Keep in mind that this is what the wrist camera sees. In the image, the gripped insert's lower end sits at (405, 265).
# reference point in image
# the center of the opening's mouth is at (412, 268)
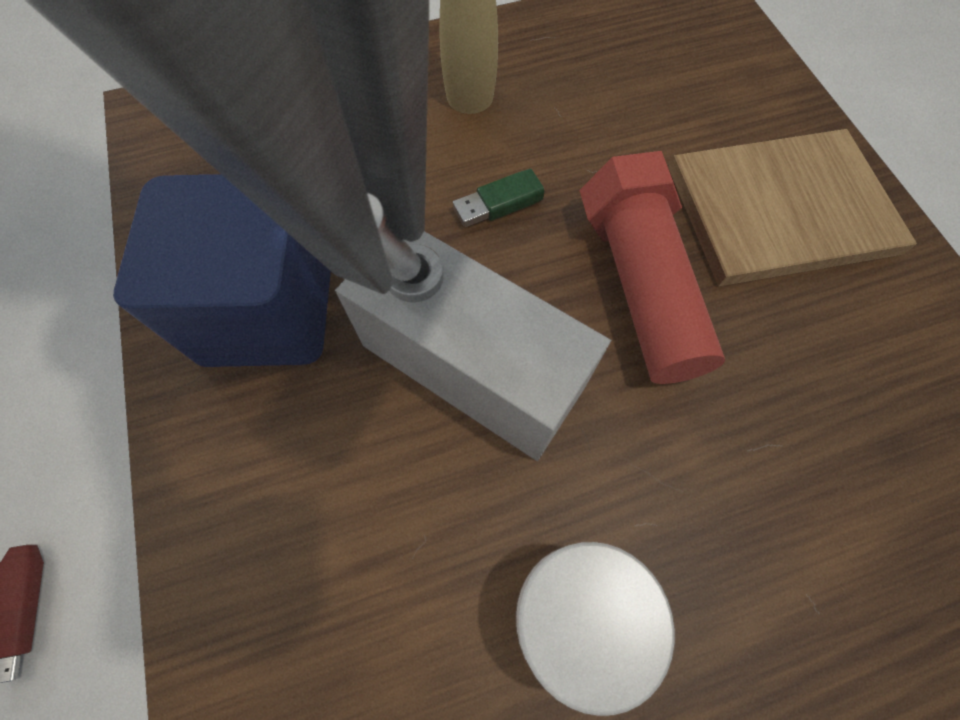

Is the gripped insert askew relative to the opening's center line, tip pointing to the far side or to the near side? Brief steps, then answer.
Tip at (405, 265)
10 mm back along its center line: (393, 253)
If it were straight, that would be at (401, 246)
The difference has a component of 3.9 px to the near side
At about 2.9 px/mm, that's 3.9 / 2.9 = 1.3 mm
Its top leans asin(1.3 / 10) = 7° that way, so its tip points to the far side
Answer: far side
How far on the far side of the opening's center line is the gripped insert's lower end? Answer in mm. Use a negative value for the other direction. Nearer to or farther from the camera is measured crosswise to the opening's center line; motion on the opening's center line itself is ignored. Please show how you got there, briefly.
Tip at (405, 265), opening at (412, 268)
Gap along the axis ≈ 3.8 mm
Pushed straight in, it lands at (407, 272)
Its miss has a component of 3.0 px to the near side
Scale that way ≈ 2.72 px/mm
Offset = 3.0 / 2.72 = 1.1 mm
Answer: -1.1
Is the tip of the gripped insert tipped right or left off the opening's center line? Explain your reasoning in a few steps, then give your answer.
Tip at (405, 265)
10 mm back along its center line: (393, 253)
If it were straight, that would be at (401, 246)
The difference has a component of 9.0 px left
At about 3.48 px/mm, that's 9.0 / 3.48 = 2.6 mm
Its top leans asin(2.6 / 10) = 15° that way, so its tip points right
Answer: right
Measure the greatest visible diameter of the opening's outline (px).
33
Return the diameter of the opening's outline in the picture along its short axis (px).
28
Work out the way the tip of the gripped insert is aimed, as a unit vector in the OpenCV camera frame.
[0.22, 0.19, 0.96]
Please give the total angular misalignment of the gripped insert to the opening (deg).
17
